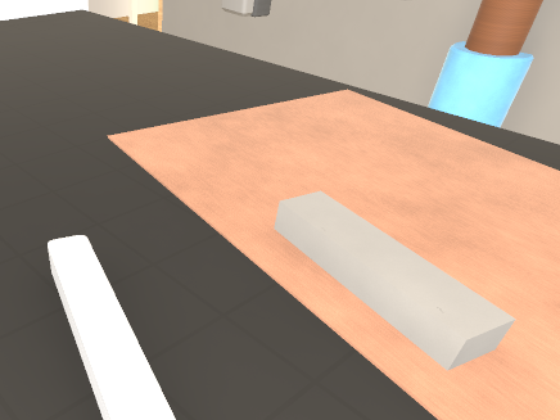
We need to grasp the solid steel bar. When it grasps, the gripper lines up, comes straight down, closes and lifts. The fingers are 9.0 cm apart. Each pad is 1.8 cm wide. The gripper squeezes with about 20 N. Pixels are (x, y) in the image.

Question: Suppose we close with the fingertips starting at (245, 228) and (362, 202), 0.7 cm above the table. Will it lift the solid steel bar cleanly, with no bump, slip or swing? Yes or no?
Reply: No
